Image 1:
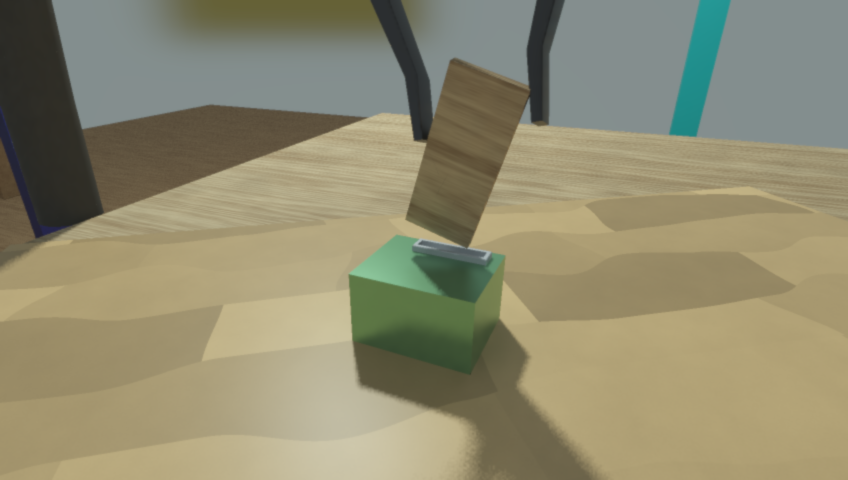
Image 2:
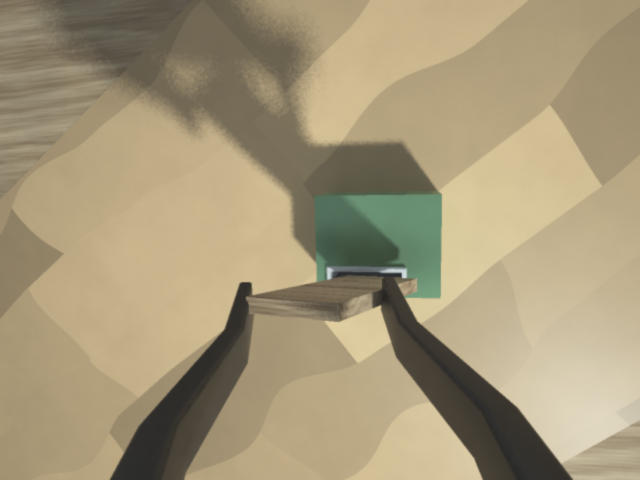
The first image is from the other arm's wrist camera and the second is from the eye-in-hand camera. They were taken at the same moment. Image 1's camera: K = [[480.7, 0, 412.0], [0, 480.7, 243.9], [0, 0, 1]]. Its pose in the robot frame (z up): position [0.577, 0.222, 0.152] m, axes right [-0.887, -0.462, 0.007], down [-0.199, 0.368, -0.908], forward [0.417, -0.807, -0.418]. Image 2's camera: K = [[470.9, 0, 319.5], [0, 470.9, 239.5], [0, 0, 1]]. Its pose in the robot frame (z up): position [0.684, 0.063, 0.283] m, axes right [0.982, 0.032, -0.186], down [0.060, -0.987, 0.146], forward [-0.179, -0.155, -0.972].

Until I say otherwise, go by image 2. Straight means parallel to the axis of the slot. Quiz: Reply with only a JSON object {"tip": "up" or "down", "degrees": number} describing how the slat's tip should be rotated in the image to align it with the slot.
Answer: {"tip": "up", "degrees": 6.4}

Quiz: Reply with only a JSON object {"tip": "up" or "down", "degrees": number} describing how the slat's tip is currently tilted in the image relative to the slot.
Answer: {"tip": "down", "degrees": 6.4}

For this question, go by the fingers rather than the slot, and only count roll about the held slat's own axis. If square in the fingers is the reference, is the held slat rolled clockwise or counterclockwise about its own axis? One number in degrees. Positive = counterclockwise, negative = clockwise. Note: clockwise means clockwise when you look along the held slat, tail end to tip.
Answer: -1.6

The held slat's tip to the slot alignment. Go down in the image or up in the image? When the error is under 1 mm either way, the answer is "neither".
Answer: neither

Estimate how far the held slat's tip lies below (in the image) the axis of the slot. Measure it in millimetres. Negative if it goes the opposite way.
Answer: 0.3

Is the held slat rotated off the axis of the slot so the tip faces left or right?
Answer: Right

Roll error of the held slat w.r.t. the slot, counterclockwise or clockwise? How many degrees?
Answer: 1.6° counterclockwise

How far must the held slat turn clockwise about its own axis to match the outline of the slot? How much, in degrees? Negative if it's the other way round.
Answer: 1.6

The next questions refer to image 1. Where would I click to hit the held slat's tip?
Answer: [437, 231]

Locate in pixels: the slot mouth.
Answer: [451, 248]

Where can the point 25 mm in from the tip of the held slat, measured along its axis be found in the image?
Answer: [450, 192]

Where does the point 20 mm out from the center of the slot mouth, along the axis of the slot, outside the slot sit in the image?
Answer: [453, 213]

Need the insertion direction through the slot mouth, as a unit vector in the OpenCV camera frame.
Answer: [-0.01, 0.91, 0.42]

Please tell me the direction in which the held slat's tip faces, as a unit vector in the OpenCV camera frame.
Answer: [-0.23, 0.76, 0.60]

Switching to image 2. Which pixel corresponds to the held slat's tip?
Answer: [381, 282]

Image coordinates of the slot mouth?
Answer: [365, 278]

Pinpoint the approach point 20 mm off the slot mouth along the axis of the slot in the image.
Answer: [362, 287]

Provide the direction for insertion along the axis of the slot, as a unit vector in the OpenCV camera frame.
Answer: [0.19, -0.15, 0.97]

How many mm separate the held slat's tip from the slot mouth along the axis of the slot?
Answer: 8.0 mm

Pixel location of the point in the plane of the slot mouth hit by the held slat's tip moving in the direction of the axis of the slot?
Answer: [382, 279]

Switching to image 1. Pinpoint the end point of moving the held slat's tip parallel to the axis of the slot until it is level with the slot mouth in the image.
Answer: [437, 245]
